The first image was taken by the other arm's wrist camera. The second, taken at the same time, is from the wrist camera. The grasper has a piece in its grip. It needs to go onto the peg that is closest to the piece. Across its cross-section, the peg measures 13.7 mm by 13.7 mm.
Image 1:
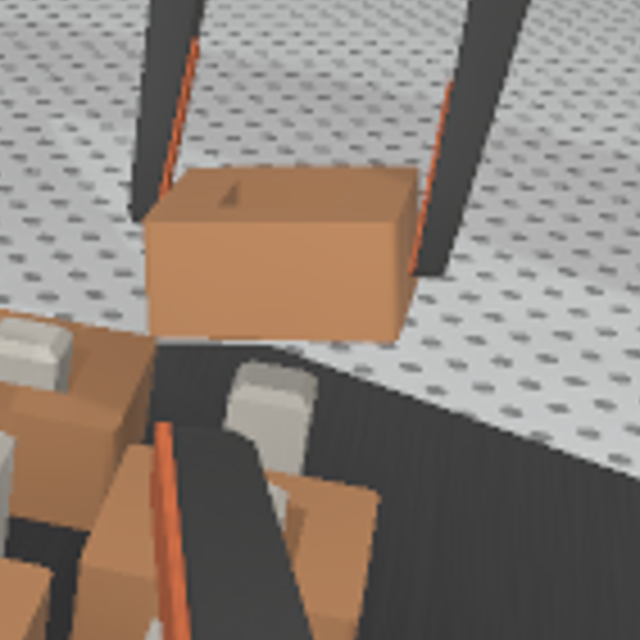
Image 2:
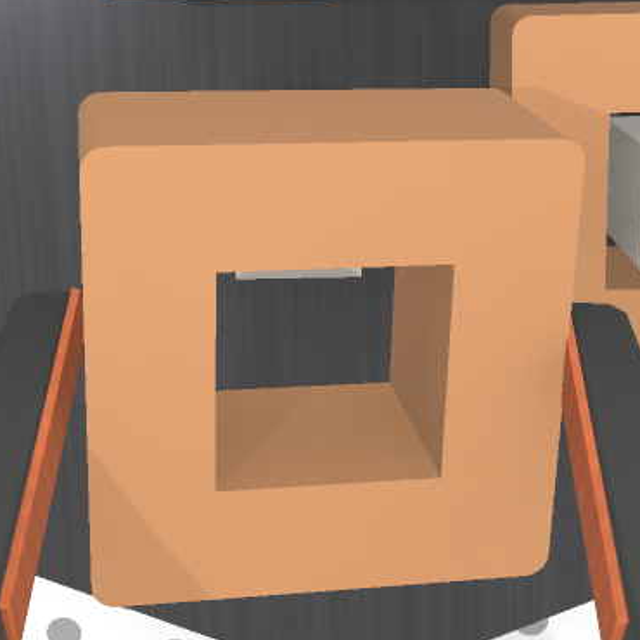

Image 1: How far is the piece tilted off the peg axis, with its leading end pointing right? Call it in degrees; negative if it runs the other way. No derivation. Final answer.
10.1
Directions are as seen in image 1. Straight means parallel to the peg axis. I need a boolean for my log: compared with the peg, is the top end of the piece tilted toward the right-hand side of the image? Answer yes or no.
no
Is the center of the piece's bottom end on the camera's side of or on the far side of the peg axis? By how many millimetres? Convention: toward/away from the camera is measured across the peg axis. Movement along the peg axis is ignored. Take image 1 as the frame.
4.9 mm to the far side
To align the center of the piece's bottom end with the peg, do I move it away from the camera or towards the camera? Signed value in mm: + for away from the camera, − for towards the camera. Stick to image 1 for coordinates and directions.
-4.9
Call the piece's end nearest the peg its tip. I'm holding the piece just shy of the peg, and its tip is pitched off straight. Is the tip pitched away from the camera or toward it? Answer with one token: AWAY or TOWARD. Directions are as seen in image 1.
TOWARD
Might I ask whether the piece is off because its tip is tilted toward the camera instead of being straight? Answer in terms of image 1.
Yes
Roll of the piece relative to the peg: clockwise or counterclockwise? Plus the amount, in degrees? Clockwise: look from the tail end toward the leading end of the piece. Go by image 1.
2.5° clockwise
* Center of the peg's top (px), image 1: (275, 377)
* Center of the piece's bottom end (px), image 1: (288, 305)
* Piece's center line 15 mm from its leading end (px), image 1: (286, 221)
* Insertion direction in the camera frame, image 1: [-0.08, 0.91, 0.41]
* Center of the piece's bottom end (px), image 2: (295, 294)
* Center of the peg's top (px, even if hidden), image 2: (296, 220)
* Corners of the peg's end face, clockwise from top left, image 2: (249, 176), (341, 174), (343, 264), (252, 265)
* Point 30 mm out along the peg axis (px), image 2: (288, 299)
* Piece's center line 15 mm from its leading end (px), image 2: (322, 355)
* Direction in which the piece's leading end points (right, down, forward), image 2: [-0.17, -0.31, 0.94]
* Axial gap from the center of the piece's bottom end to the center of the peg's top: 11.6 mm
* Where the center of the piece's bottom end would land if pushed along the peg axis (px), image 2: (298, 265)
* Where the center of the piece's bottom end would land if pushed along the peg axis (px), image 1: (278, 366)
